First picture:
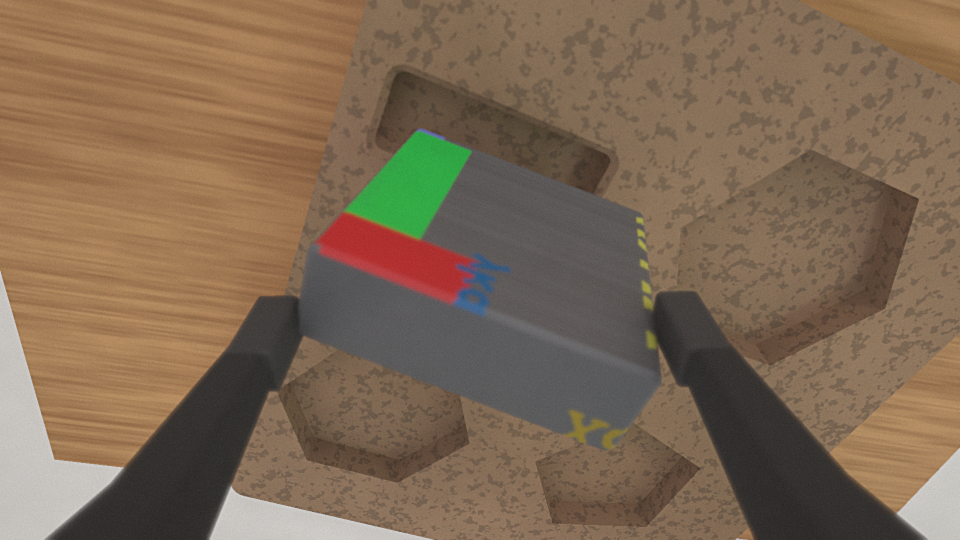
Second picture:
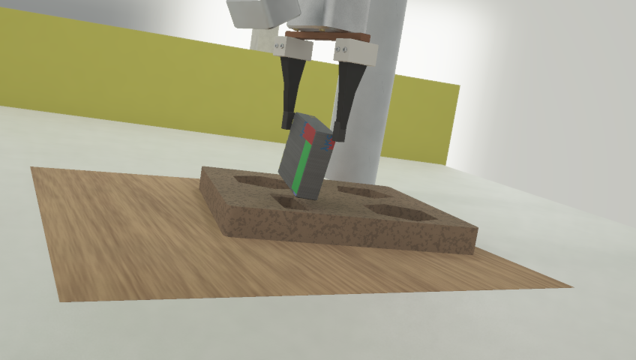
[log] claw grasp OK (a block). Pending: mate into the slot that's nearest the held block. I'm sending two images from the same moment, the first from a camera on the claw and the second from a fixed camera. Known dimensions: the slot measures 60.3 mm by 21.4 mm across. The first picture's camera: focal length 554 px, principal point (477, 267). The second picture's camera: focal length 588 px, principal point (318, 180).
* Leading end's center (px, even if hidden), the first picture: (517, 203)
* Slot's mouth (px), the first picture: (494, 154)
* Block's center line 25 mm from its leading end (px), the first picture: (501, 254)
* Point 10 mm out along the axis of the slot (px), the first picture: (495, 168)
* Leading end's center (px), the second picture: (296, 186)
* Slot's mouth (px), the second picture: (290, 201)
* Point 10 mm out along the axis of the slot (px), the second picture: (292, 190)
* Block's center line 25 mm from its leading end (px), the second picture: (304, 159)
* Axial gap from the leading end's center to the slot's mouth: 12.6 mm
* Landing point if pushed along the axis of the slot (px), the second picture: (294, 200)
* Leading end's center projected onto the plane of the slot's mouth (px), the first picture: (513, 184)
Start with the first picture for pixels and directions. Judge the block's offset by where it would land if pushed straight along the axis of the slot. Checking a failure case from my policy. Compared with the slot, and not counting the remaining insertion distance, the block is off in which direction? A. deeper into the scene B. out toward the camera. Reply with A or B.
A
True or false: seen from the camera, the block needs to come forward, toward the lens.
True
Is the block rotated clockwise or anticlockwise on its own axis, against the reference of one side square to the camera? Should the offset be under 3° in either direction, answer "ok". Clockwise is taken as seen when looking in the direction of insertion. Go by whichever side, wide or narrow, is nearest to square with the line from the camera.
Clockwise
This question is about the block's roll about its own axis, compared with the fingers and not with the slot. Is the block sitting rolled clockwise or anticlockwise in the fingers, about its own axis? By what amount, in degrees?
Clockwise, 18°
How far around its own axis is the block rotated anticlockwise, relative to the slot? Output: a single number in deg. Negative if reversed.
+5
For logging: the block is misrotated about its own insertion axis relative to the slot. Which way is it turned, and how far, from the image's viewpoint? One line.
counterclockwise 5 degrees
